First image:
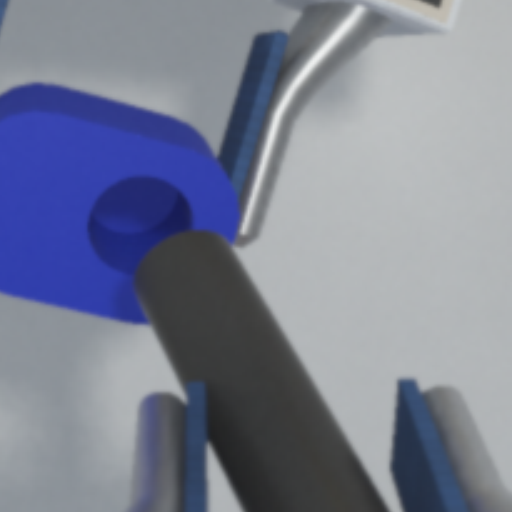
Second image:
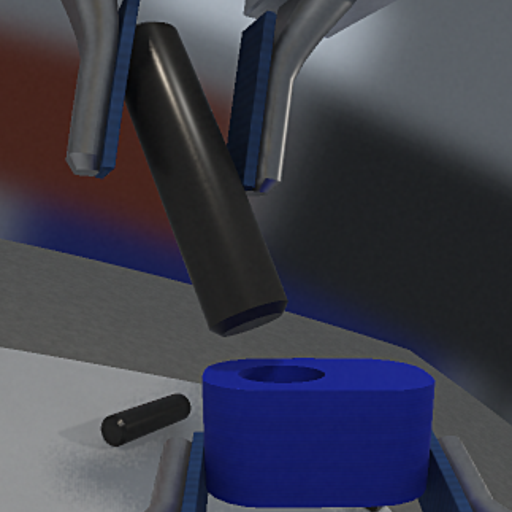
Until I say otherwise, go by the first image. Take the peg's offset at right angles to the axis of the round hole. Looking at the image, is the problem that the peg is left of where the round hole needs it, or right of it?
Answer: It's right of it.
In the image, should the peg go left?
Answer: Yes
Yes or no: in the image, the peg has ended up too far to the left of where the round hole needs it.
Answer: No
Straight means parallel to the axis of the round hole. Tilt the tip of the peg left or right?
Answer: Right
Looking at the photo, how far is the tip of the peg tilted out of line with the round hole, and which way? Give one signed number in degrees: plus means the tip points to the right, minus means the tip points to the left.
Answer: -8.4°
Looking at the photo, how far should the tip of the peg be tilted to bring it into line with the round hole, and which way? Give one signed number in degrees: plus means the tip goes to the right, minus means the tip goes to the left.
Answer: 8.4°
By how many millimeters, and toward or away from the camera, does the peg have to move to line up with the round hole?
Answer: 2.9 mm toward the camera.
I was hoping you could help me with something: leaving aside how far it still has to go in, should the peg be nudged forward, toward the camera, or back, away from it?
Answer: forward
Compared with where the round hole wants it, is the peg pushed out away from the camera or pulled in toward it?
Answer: Pushed out
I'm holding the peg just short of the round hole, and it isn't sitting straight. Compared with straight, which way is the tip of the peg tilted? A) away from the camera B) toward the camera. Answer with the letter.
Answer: B
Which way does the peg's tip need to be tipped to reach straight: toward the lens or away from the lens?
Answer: Away from the lens, by 23.2°.
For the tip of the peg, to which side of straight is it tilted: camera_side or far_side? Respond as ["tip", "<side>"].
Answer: ["tip", "camera_side"]
